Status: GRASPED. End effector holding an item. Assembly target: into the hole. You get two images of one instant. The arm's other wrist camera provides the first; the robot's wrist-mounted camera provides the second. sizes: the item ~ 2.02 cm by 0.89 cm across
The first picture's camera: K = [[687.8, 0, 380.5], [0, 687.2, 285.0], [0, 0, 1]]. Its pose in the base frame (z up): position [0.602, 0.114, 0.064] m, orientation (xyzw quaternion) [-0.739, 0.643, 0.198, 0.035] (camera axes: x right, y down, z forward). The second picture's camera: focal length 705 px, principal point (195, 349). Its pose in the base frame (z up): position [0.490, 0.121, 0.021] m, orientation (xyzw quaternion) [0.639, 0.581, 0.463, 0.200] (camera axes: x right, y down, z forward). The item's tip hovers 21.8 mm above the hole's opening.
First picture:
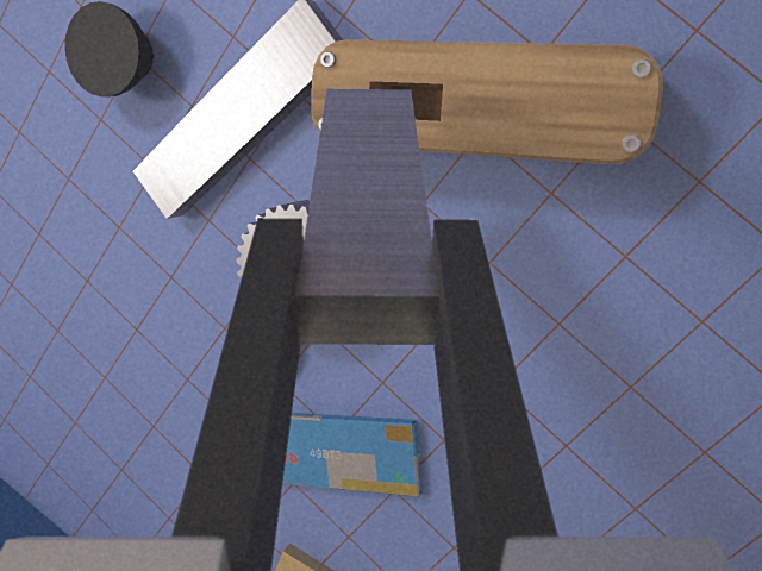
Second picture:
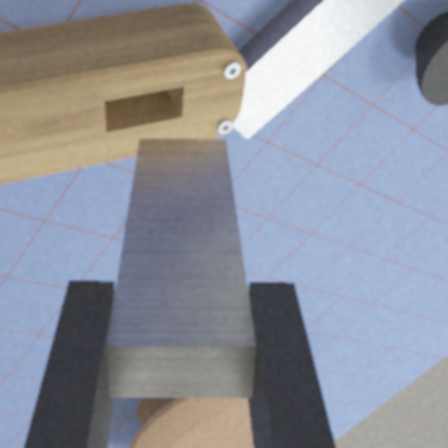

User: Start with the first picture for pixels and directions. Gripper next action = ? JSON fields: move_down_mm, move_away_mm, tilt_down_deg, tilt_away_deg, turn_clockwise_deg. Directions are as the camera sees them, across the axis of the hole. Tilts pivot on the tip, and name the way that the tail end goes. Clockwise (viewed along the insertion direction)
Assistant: {"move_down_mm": -2.6, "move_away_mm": -1.7, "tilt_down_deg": -20, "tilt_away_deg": 23, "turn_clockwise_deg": -1}

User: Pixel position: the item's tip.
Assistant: (368, 107)

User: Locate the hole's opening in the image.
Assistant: (404, 100)

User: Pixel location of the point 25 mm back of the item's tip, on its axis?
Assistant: (368, 150)

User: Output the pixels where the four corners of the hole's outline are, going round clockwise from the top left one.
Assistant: (369, 81), (443, 84), (440, 121), (367, 117)

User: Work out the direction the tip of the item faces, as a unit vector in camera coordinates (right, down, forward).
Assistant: [-0.01, -0.58, 0.82]

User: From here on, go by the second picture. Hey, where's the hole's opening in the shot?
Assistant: (144, 109)

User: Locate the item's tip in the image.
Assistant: (182, 157)

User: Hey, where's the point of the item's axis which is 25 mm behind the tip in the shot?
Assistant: (182, 200)

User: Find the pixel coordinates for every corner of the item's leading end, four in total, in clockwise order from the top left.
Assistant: (139, 138), (226, 139), (224, 176), (140, 175)

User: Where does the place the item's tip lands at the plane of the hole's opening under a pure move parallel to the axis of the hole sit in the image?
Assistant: (152, 99)

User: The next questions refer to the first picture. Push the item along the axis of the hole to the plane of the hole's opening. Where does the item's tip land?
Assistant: (397, 110)
